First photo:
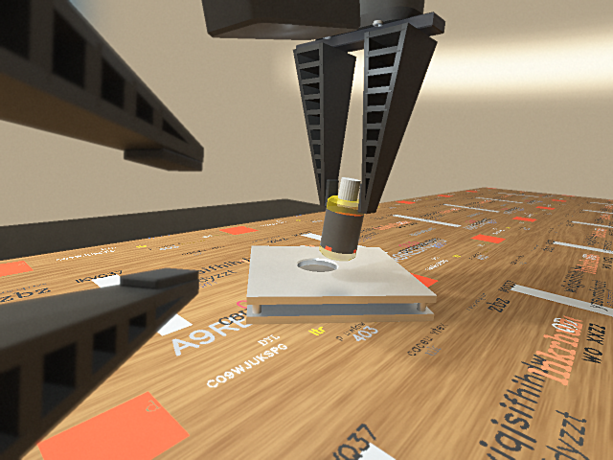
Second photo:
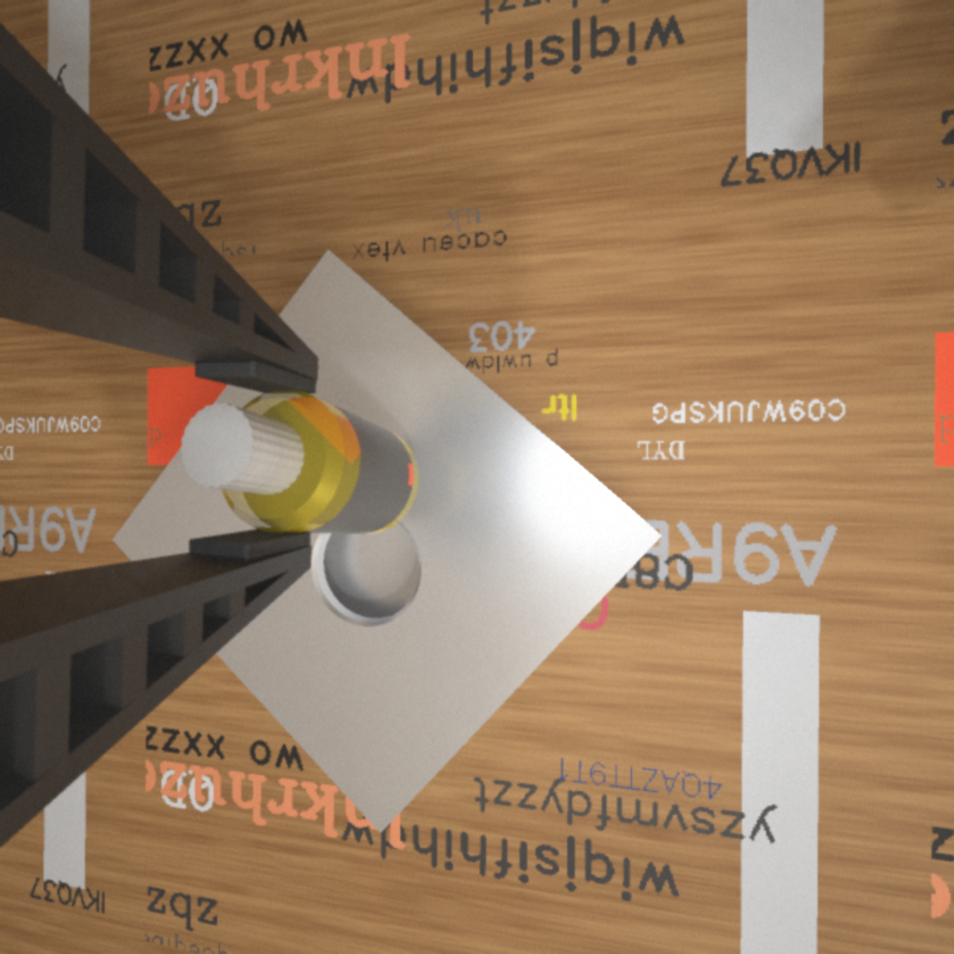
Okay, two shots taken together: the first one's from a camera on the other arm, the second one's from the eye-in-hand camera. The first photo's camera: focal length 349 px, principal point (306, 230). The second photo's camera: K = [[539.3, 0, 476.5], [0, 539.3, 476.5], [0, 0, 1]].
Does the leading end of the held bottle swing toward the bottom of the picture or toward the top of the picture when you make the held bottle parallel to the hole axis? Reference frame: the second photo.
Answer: up
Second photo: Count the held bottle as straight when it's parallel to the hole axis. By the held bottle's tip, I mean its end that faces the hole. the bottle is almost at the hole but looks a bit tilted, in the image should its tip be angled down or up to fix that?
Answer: its tip should be angled up.
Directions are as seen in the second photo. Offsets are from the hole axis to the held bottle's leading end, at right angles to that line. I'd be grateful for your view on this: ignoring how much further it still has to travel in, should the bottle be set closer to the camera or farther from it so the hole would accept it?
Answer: farther
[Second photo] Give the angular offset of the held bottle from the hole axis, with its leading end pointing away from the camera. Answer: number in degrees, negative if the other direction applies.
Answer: -1
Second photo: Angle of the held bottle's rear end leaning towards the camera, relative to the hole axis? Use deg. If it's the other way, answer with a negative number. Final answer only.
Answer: -1
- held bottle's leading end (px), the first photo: (336, 255)
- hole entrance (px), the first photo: (317, 264)
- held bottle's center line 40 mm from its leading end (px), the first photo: (348, 192)
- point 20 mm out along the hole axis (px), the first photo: (319, 236)
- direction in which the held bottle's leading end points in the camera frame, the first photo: [-0.15, 0.95, 0.26]
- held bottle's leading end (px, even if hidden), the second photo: (373, 481)
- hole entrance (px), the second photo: (365, 567)
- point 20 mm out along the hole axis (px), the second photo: (325, 582)
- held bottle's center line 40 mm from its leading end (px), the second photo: (255, 454)
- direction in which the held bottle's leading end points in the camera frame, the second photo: [0.25, 0.11, 0.96]
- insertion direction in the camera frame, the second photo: [0.22, 0.00, 0.98]
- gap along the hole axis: 13 mm
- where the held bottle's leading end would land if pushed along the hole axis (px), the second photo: (395, 480)
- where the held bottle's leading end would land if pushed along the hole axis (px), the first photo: (335, 275)
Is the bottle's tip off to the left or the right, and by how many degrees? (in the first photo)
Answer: The left, 6°
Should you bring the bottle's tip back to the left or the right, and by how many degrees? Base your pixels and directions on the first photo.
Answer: The right, 6°
